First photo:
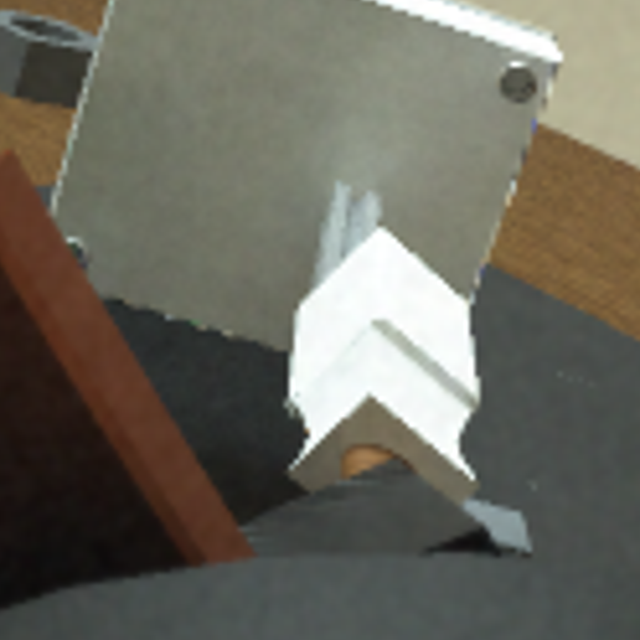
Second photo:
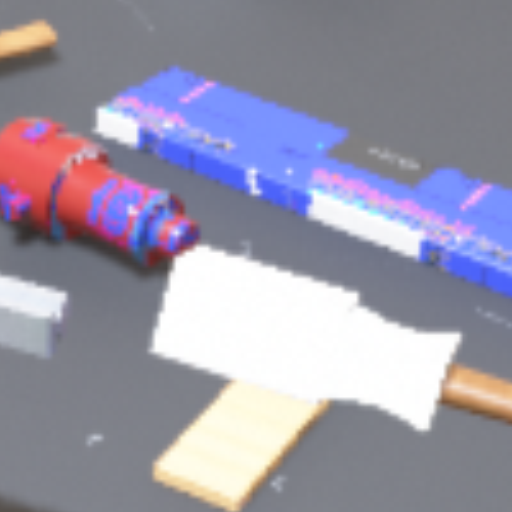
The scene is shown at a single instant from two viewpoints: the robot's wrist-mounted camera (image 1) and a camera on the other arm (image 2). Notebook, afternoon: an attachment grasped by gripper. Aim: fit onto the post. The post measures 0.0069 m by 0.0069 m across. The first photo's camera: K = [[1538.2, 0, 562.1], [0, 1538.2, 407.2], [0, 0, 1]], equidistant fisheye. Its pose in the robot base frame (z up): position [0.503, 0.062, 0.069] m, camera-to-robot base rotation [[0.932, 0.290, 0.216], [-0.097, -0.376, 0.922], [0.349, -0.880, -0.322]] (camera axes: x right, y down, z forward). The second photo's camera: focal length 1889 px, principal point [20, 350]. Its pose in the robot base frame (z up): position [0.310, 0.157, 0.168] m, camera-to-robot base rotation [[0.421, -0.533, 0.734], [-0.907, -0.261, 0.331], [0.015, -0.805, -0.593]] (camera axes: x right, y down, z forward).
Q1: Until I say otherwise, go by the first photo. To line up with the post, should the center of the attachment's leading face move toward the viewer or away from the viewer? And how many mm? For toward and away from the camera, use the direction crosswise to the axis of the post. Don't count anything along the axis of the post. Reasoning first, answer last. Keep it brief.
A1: The first photo: leading end at [382, 308], post at [338, 314]
The second photo: leading end at [175, 298], post at [58, 326]
Let g be the gap along the axis, d the offset away from the first photo's camera, and s the offset to the right in the first photo
s ≈ 5.2 mm
In the first photo it looks -1.2 mm out along the axis: 0.32 g + 0.95 d - 0.04 s = -1.2
In the second photo it looks 14.9 mm out along the axis: 0.95 g + 0.25 d + 0.2 s = 14.9
Solving: g = 16.3 mm, d = -6.5 mm
Final answer: away, 6.5 mm

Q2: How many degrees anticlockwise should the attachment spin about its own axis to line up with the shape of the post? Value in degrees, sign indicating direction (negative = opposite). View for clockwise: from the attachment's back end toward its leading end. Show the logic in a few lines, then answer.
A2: Across its leading end, its midline runs from [336, 268] to [427, 347]
Matched to the post, that would run from [322, 290] to [441, 326]
So it's rolled about 25° clockwise
Final answer: 25

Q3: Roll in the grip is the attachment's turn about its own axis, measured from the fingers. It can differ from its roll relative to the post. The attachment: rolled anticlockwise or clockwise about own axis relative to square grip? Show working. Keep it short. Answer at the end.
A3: Across its leading end, its midline runs from [336, 268] to [427, 347]
Square in the fingers, that would run from [355, 255] to [409, 359]
So it's rolled about 21° anticlockwise
Final answer: anticlockwise

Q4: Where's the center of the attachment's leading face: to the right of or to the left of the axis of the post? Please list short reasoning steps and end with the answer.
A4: Leading end at [382, 308], post at [338, 314]
Gap along the axis ≈ 16.3 mm
Pushed straight on, it lands at [384, 266]
Its miss has a component of 41.9 px to the right
Scale that way ≈ 8.08 px/mm
Offset = 41.9 / 8.08 = 5.2 mm
Final answer: right

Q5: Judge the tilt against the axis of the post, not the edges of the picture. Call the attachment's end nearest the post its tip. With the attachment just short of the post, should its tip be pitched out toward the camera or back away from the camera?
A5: Back away from the camera

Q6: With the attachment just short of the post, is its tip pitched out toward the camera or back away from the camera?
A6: Out toward the camera

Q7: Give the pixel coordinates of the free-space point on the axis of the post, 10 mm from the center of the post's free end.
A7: [334, 341]

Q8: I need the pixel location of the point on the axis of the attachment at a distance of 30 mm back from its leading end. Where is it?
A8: [383, 434]

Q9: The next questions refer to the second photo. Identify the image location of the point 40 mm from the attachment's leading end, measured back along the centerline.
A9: [452, 385]

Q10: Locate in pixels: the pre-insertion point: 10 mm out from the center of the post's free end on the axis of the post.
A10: [122, 344]

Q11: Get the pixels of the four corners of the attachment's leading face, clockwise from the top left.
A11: [177, 256], [199, 245], [173, 338], [150, 353]

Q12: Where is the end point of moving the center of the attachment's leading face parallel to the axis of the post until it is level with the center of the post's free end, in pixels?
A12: [69, 270]
